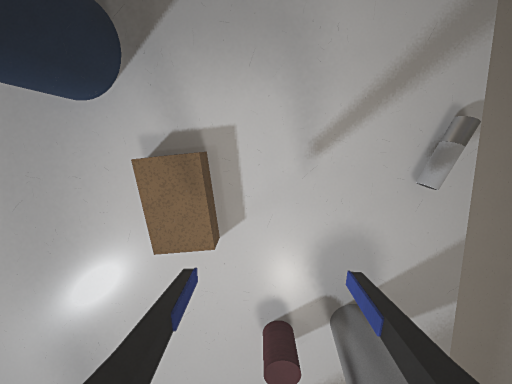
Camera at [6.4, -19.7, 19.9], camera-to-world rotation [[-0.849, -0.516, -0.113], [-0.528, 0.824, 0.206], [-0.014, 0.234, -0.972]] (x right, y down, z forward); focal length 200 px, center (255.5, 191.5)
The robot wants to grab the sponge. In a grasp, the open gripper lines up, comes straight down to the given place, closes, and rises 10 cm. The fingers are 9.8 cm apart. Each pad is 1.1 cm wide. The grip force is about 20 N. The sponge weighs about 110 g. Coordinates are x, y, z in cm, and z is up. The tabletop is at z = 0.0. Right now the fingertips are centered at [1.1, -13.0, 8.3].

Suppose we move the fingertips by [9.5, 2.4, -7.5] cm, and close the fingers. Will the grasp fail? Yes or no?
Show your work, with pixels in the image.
Open fingertips: [124, 199] and [222, 201]
Their height above the table: 0.8 cm
Way in: clear.
The fingers overlap it by 1.8 cm from their tips.
Width at the pads: 6.0 cm
Once gripped, the pads press on it about 5° from head-on.
Weight: about 110 g
Center of mass: [180, 202], 0.1 cm horizontally from the middle of where it's gripped
The pads can hold that.
Answer: No
